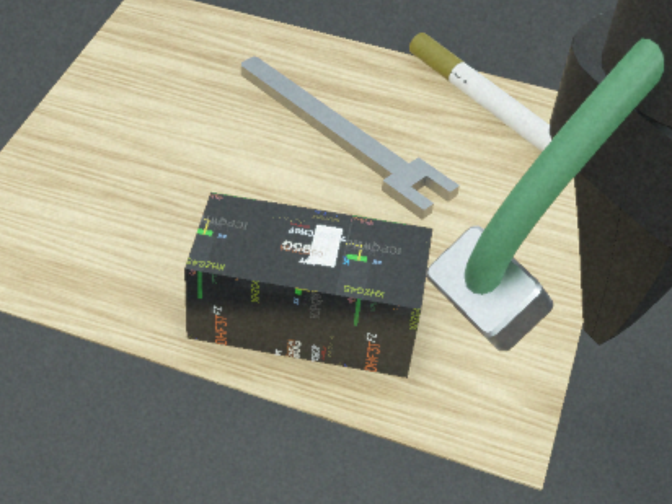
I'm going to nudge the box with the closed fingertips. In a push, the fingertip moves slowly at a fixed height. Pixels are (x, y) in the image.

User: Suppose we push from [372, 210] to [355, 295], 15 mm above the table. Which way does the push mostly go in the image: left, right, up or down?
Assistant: down

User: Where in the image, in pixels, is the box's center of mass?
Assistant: [308, 284]

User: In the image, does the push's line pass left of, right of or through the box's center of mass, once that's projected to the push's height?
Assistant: Right of it

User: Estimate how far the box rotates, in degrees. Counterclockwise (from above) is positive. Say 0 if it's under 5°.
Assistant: -27
